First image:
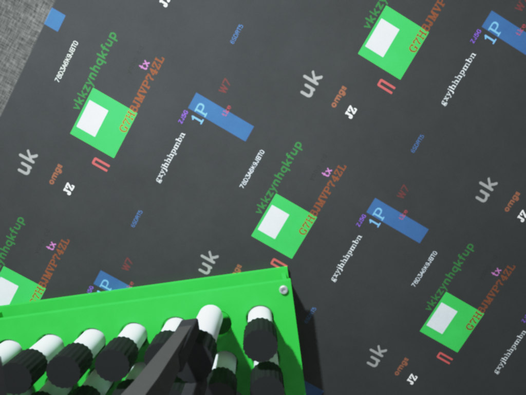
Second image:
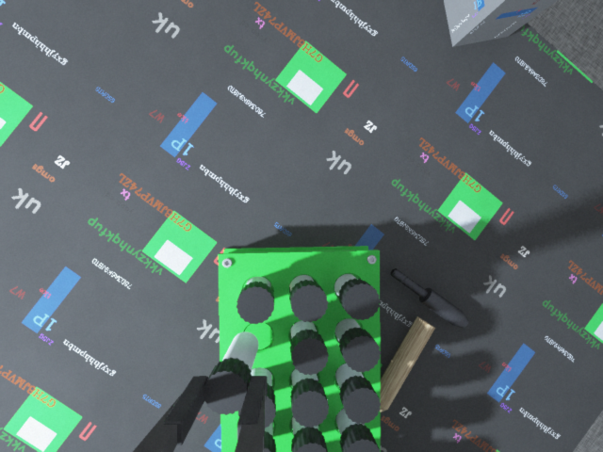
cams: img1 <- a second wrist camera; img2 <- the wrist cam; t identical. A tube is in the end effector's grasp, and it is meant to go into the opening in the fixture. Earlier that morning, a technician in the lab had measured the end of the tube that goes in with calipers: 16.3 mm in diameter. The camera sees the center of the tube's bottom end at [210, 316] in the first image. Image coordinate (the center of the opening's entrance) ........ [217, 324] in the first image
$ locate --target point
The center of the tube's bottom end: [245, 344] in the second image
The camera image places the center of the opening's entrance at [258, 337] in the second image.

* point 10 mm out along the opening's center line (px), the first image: [215, 332]
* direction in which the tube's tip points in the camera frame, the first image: [0.01, -0.02, 1.00]
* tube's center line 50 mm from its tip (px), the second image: [228, 386]
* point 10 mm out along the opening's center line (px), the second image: [257, 343]
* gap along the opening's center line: 2.6 mm
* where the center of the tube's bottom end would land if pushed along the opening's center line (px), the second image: [246, 342]
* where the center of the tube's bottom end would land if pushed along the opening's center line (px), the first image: [211, 314]
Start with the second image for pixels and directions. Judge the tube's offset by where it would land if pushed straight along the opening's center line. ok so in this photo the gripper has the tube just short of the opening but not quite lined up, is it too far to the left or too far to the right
too far to the left
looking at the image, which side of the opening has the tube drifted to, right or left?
left
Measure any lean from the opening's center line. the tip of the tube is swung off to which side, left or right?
right
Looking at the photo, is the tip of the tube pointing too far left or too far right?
It's pointing too far right.
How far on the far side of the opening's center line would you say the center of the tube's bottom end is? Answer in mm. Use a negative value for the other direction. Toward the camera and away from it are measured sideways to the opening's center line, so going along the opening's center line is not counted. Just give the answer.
4.2
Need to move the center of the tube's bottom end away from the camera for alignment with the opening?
no
